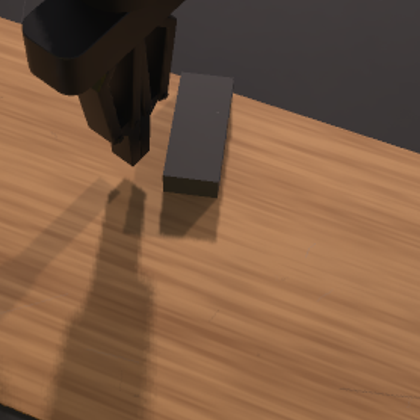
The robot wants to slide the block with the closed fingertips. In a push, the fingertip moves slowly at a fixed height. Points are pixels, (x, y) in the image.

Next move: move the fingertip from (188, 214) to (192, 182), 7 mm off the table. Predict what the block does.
It slides along with almost no turn.
